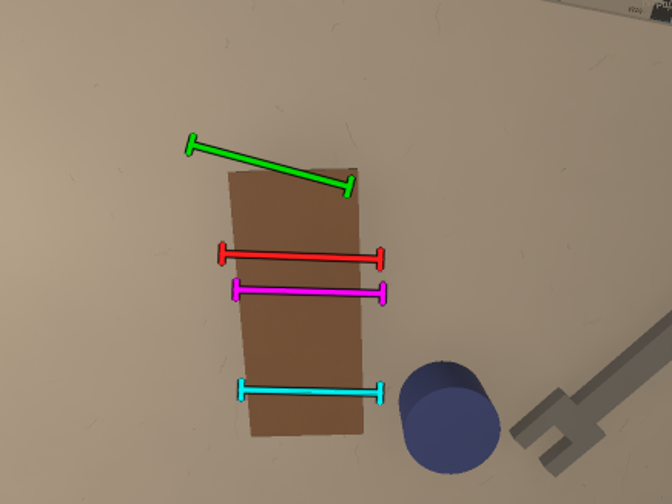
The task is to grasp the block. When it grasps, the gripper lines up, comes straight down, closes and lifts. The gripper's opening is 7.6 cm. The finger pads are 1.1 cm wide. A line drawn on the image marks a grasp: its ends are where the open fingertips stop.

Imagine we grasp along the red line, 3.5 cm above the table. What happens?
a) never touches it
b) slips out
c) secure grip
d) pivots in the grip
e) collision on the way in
c
